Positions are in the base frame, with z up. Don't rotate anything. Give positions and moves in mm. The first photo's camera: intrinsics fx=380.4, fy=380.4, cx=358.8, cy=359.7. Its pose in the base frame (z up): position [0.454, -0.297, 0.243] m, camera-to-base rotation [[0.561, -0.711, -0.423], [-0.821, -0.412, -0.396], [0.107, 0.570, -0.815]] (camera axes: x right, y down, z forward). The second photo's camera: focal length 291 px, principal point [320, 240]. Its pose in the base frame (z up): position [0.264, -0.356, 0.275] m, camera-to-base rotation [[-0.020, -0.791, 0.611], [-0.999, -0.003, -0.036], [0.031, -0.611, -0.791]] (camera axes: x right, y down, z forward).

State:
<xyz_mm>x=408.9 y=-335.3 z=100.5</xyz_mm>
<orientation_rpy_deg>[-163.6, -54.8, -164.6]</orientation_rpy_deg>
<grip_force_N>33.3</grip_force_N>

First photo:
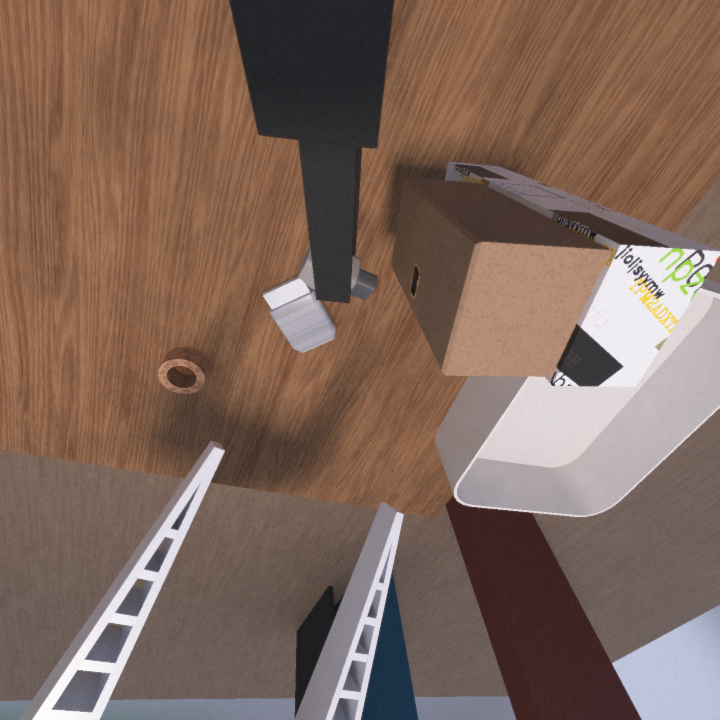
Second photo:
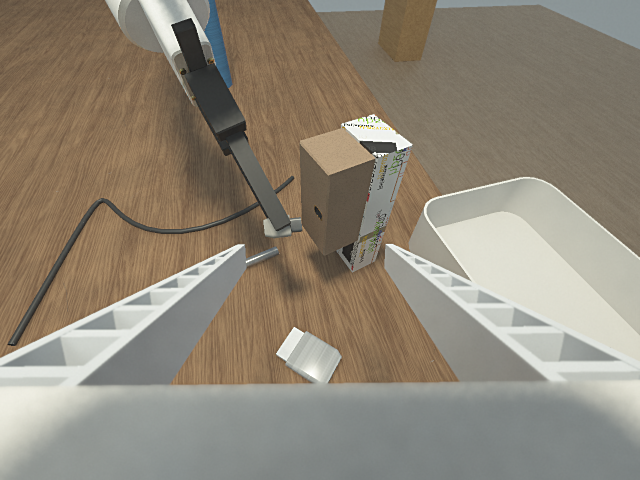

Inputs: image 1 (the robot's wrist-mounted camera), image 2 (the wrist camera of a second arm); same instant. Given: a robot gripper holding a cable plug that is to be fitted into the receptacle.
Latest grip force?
33.3 N
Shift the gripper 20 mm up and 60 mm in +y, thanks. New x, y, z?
x=408.9 y=-275.3 z=120.5
